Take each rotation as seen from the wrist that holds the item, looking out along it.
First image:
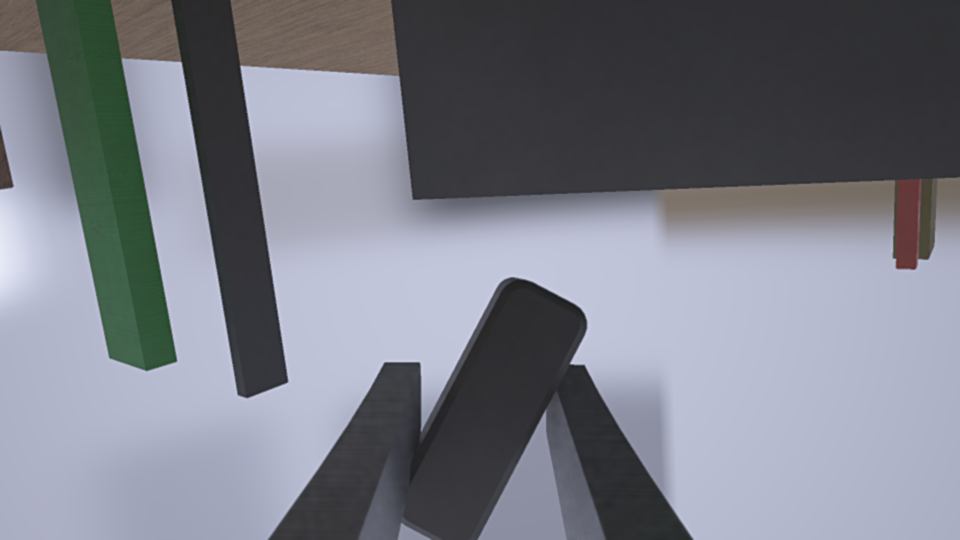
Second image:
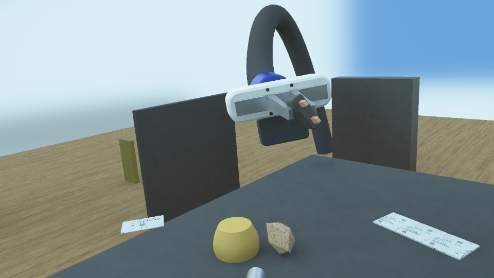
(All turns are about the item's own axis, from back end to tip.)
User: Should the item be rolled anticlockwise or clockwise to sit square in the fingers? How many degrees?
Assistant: Anticlockwise, 27 degrees
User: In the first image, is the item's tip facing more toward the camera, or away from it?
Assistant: Away
